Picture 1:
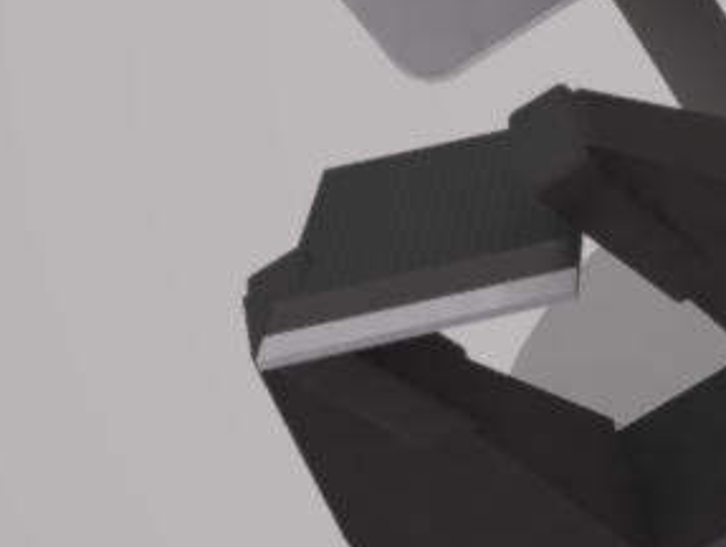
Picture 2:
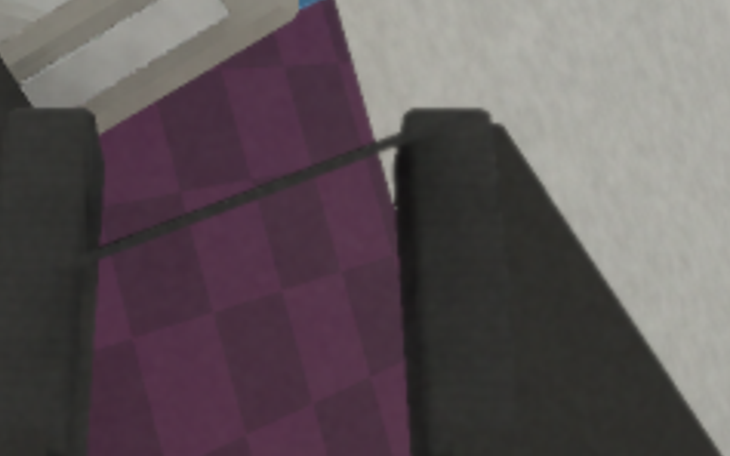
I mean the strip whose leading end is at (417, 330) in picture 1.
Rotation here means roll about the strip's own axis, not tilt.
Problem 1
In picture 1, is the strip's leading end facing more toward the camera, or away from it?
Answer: Toward

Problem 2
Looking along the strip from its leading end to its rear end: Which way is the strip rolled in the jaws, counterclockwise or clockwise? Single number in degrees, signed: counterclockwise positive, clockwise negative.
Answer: -21

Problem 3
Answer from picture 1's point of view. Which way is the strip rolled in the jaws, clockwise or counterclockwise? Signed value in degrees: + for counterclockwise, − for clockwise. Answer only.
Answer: -21

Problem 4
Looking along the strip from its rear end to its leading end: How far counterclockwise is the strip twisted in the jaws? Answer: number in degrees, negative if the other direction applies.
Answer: 21
